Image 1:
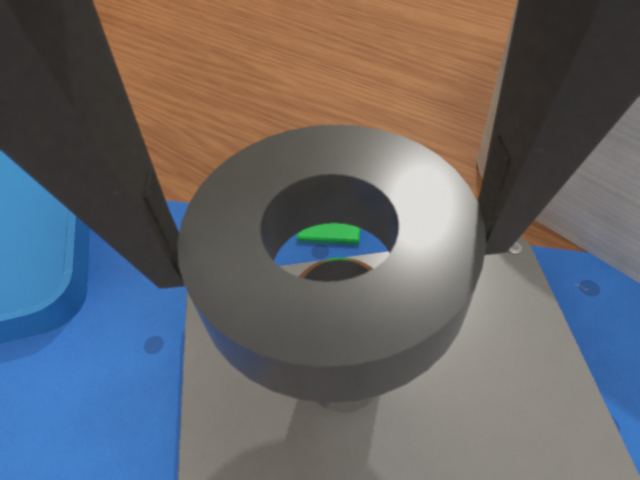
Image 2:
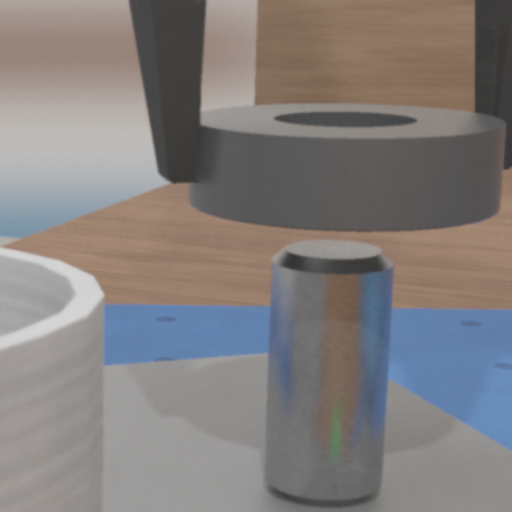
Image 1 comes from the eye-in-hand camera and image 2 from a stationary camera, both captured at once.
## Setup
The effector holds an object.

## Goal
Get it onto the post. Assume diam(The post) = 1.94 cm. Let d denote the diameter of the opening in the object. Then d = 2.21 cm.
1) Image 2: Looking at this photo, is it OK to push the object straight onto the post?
Yes. It's lined up and straight, so slide it straight on.
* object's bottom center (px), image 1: (332, 270)
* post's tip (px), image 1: (339, 292)
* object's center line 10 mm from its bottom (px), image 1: (330, 236)
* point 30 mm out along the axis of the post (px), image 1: (333, 182)
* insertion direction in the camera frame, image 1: [0.06, 0.61, 0.79]
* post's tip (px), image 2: (333, 249)
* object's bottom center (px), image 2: (341, 203)
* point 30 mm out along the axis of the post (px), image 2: (341, 58)
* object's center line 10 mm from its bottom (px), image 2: (343, 140)
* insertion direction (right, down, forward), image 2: [0.00, 0.97, 0.24]
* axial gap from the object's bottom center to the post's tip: 7.3 mm
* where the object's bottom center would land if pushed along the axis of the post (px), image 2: (338, 248)
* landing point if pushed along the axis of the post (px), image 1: (333, 292)
